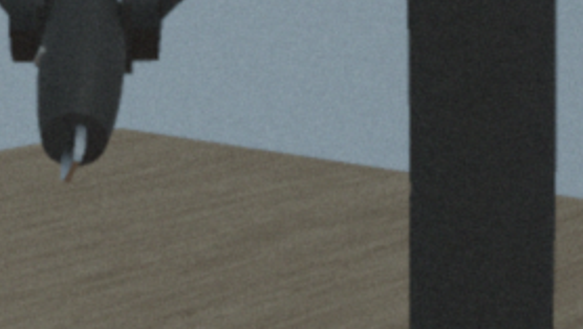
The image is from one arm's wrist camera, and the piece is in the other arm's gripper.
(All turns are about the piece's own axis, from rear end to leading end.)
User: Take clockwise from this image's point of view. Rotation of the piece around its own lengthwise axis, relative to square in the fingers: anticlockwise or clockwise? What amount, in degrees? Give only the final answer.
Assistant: clockwise, 24 degrees

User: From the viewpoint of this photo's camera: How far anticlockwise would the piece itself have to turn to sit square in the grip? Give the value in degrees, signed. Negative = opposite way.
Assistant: +24
